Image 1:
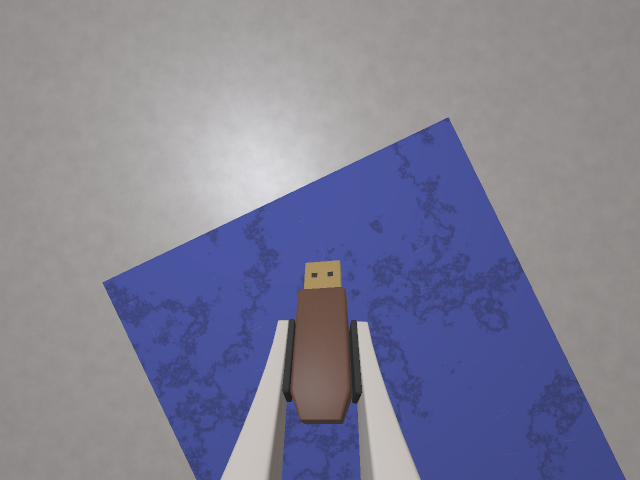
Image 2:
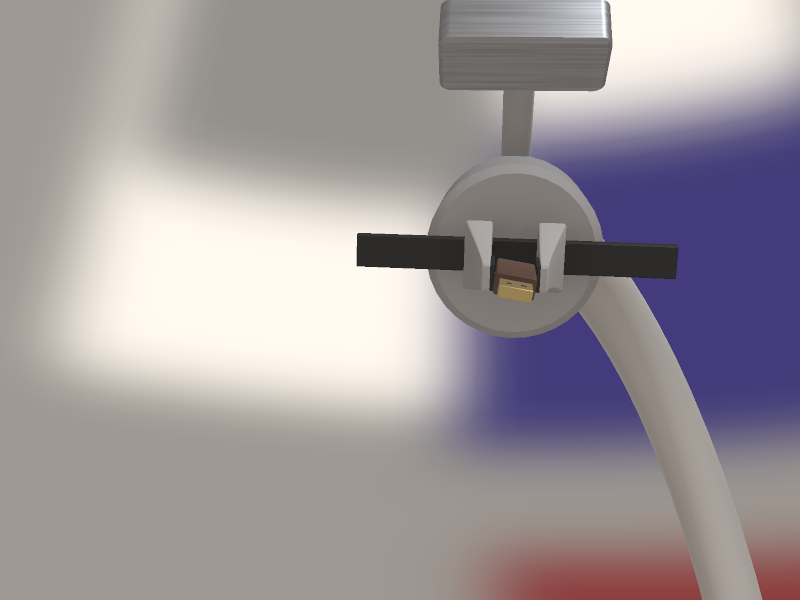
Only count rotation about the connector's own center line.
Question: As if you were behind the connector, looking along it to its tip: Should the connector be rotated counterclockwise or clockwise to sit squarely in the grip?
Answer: Clockwise
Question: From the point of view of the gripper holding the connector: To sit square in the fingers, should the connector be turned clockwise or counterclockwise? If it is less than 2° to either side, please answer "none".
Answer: Clockwise
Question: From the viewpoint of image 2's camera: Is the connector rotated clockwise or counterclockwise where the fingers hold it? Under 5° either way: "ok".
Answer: Clockwise
